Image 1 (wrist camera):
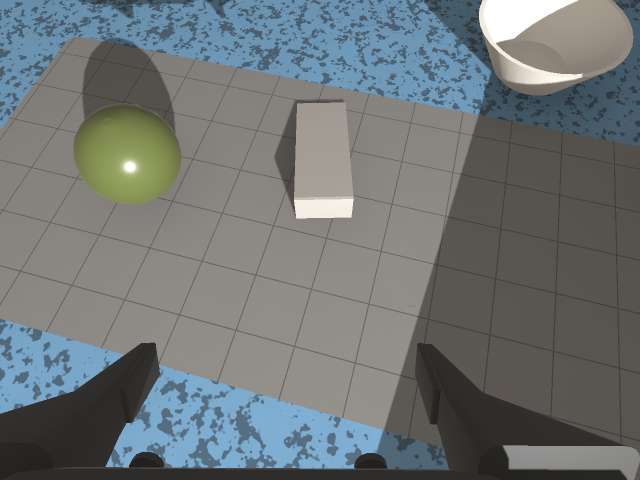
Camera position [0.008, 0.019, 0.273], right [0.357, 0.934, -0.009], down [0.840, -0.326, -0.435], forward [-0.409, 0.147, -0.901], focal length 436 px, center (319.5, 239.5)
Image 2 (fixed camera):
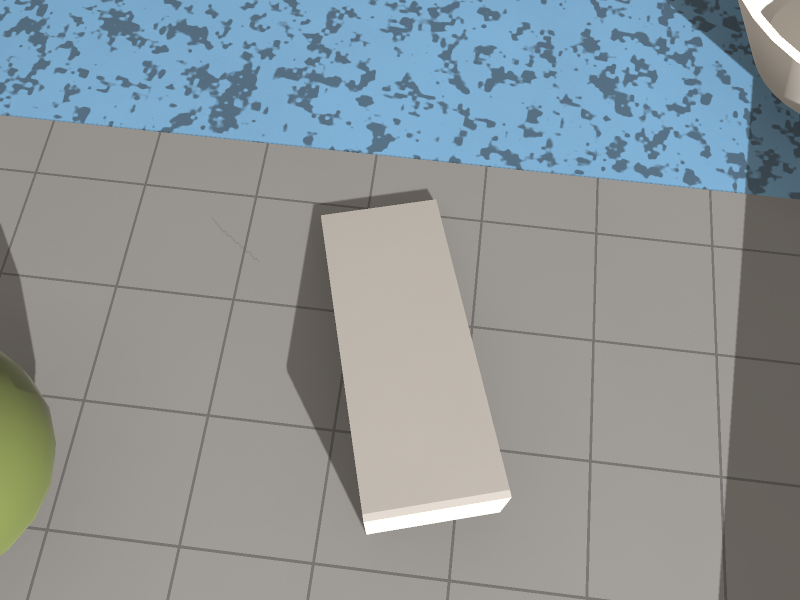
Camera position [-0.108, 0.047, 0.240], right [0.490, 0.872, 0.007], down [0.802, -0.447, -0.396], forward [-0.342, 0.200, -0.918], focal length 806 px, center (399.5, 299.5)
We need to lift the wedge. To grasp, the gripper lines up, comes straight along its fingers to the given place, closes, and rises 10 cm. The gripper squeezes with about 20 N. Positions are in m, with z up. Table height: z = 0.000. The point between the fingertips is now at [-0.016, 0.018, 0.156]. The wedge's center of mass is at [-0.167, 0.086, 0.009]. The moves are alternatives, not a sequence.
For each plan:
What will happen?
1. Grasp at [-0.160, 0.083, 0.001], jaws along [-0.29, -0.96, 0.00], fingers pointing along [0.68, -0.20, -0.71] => A finger hits the table on the way in.
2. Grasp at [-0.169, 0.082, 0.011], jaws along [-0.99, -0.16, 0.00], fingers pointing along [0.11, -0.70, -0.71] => A finger hits the wedge on the way in.
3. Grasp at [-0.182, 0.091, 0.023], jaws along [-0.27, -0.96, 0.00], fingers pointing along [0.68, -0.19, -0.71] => The fingers miss it, and close on air.
